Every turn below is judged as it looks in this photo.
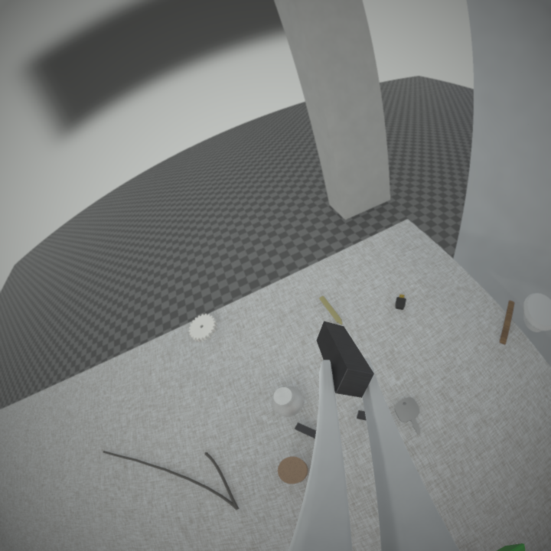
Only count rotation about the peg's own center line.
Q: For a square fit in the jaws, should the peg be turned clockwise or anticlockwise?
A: anticlockwise
